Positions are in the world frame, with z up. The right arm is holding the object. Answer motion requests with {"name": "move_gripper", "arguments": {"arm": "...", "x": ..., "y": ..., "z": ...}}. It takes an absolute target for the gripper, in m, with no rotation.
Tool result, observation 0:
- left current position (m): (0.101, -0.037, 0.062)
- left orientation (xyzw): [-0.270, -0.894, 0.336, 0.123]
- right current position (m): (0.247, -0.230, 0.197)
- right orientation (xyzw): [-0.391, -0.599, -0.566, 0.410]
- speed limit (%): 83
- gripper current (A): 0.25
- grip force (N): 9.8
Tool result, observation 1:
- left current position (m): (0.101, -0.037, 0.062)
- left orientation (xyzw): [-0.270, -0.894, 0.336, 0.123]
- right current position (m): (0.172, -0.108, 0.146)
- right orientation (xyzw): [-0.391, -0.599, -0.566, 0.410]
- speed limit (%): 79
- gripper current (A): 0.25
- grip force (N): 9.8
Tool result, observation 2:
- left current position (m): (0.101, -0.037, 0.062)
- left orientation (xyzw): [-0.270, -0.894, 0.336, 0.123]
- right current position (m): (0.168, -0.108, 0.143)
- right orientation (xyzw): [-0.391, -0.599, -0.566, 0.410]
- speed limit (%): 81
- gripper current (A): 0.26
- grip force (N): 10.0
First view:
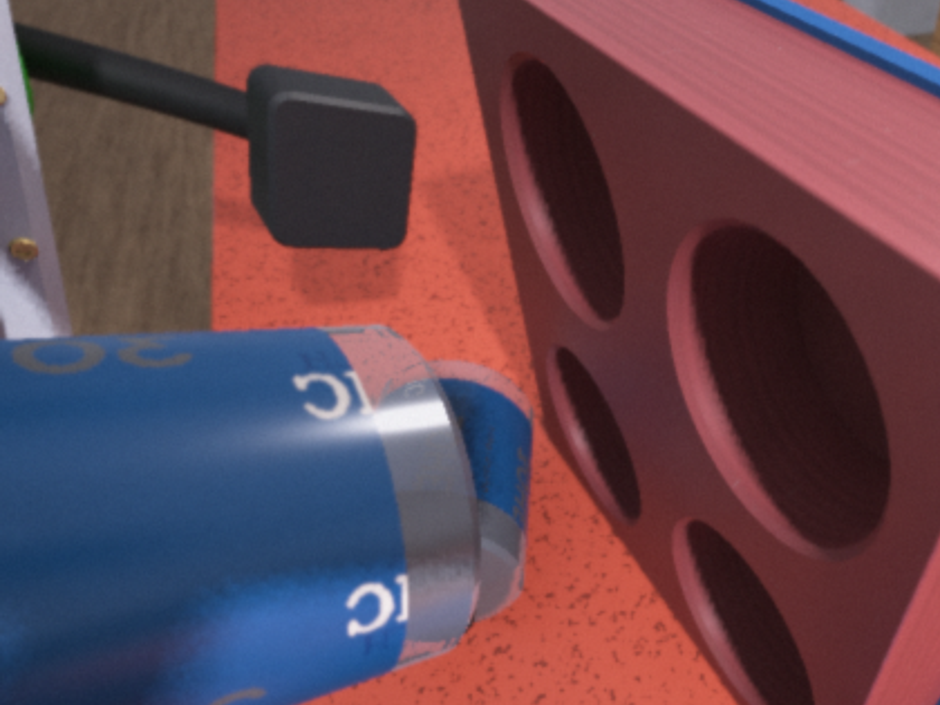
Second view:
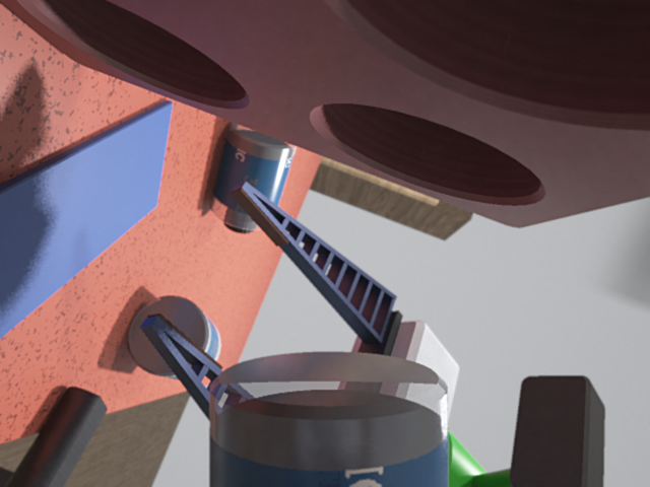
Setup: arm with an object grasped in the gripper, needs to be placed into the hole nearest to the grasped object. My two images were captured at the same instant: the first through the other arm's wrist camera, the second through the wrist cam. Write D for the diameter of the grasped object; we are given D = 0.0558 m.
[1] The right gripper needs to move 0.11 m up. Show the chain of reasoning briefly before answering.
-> Now at (0.168, -0.108, 0.143)
Move by (0.000, 0.000, 0.110)
x: 0.168 + 0.000 = 0.168
y: -0.108 + 0.000 = -0.108
z: 0.143 + 0.110 = 0.253
=> {"name": "move_gripper", "arguments": {"arm": "right", "x": 0.168, "y": -0.108, "z": 0.253}}
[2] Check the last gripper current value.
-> 0.26 A
